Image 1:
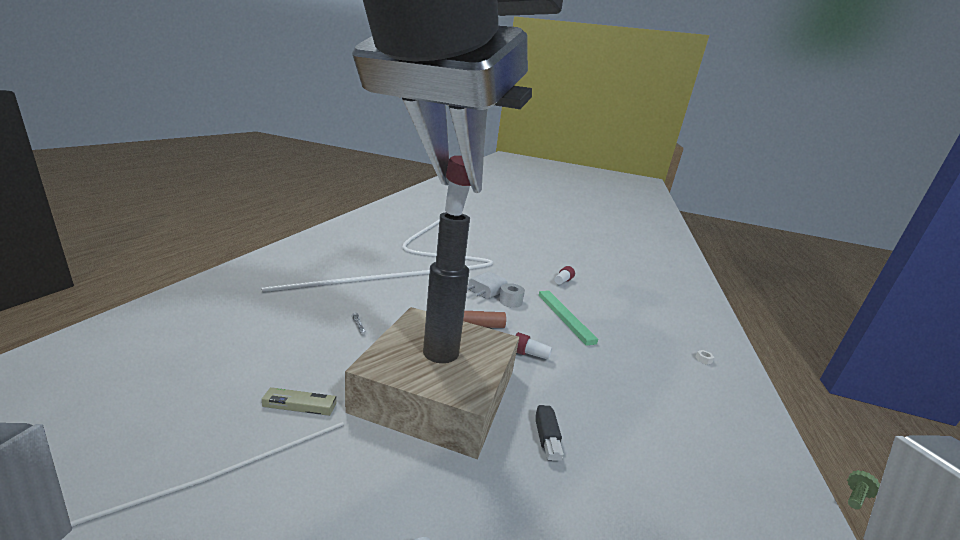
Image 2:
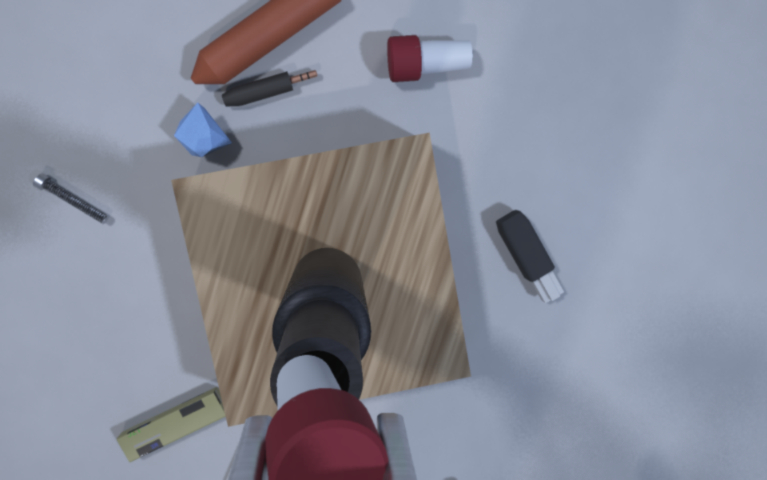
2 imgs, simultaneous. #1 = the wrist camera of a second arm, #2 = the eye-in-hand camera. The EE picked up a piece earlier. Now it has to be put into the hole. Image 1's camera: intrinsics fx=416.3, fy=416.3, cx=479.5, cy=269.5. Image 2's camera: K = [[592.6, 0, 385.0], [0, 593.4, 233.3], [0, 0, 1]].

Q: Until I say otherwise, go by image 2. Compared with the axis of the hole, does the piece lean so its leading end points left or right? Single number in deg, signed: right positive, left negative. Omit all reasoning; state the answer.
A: -10

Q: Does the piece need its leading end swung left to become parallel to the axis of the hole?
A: no

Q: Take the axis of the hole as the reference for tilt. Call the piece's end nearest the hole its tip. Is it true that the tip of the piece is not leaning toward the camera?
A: No

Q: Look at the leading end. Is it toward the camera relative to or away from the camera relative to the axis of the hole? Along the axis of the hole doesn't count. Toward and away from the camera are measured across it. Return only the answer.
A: toward

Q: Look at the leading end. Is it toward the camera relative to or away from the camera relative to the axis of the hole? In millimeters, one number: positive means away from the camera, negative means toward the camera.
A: -1.2
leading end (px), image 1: [453, 211]
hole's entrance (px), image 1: [455, 216]
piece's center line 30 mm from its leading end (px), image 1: [461, 174]
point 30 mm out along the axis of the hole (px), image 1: [459, 177]
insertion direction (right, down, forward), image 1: [-0.12, 0.90, 0.41]
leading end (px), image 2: [304, 381]
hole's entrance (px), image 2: [316, 382]
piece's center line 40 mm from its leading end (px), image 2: [330, 477]
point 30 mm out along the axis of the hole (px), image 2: [311, 436]
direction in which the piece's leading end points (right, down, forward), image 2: [-0.25, -0.20, 0.95]
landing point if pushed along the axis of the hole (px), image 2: [305, 376]
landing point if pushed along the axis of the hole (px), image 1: [453, 215]
